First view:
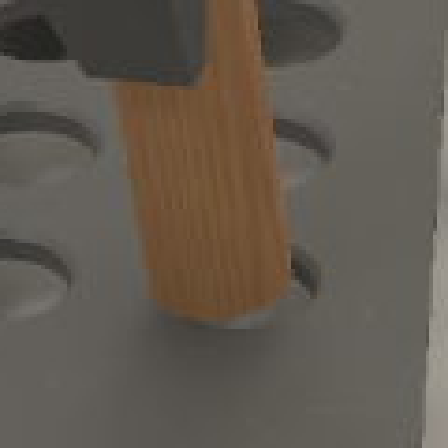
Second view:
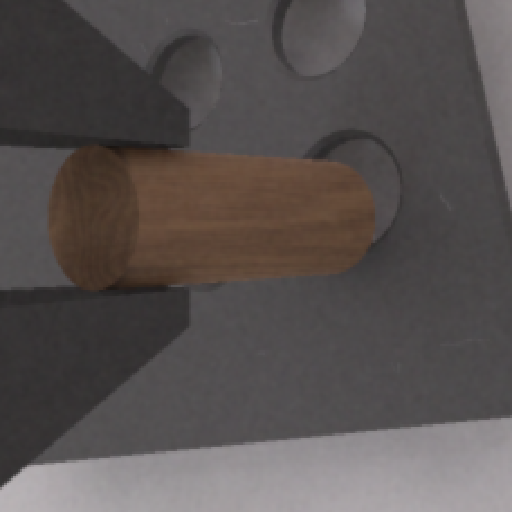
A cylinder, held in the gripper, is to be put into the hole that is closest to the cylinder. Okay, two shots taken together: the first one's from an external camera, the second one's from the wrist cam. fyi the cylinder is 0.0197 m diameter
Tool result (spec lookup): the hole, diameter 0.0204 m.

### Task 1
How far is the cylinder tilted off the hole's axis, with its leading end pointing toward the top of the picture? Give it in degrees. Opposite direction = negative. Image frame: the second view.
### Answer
+5.1
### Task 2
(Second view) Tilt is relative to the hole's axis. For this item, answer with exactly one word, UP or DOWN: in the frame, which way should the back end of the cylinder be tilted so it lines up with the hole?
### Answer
UP
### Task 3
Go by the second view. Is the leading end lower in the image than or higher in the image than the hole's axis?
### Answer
lower
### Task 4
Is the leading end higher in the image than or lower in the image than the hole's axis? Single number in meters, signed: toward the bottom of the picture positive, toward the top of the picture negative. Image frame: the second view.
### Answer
+0.0049
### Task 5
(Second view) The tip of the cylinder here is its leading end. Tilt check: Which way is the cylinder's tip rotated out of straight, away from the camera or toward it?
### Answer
The tip is rotated 3.5° toward the camera.
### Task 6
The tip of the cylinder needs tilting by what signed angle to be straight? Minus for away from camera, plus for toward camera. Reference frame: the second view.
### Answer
-3.5°
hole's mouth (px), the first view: [239, 280]
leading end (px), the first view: [219, 275]
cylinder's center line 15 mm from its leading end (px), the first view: [204, 183]
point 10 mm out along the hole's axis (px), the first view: [236, 217]
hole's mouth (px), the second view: [344, 192]
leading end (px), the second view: [327, 217]
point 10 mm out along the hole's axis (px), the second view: [313, 186]
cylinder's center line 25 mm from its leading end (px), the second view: [229, 217]
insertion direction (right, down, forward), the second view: [0.69, 0.08, 0.72]
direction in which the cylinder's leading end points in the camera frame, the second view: [0.74, 0.00, 0.67]
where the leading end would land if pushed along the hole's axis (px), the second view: [338, 219]
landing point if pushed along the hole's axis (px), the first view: [220, 298]
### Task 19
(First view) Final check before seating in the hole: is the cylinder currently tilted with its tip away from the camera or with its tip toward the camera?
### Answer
It is tilted with its tip 2.8° away from the camera.
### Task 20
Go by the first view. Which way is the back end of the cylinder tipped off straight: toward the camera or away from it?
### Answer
The back end is tipped toward the camera.
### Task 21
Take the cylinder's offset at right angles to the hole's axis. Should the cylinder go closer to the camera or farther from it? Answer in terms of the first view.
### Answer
Farther
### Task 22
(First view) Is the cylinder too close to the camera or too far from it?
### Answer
Too close
